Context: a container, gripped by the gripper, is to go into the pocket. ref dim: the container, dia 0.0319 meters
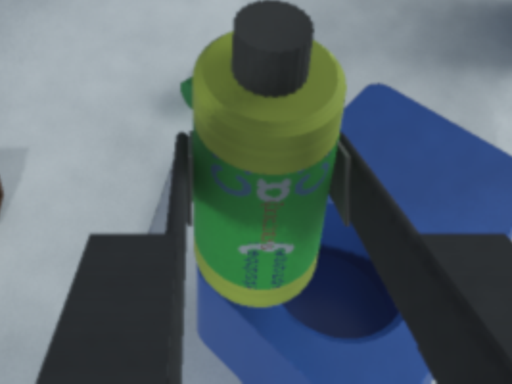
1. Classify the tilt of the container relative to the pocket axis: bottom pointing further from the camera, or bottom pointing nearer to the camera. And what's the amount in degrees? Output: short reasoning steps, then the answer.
If it were straight, the container would be seen about 32° from end-on
It's seen about 32° from end-on
Its top leans 32 - 32 = 0°
Answer: 0°
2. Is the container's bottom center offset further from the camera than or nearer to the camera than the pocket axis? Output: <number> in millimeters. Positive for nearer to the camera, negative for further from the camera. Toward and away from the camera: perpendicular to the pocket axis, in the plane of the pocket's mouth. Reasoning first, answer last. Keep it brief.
Bottom at [254, 248], pocket at [335, 260]
Gap along the axis ≈ 10.4 mm
Pushed straight in, it lands at [252, 270]
Its miss has a component of 30.8 px nearer to the camera
Scale that way ≈ 3.49 px/mm
Offset = 30.8 / 3.49 = 8.8 mm
Answer: +8.8
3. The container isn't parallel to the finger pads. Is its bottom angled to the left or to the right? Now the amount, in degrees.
0°
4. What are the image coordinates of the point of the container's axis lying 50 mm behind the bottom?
[265, 115]
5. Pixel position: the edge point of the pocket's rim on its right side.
[408, 278]
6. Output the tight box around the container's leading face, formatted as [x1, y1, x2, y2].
[201, 201, 308, 302]
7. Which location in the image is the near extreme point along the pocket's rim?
[329, 332]
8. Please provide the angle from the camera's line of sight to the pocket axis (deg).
32°
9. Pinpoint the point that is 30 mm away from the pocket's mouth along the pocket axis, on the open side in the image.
[350, 191]
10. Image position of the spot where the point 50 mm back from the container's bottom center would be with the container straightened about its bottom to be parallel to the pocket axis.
[265, 115]
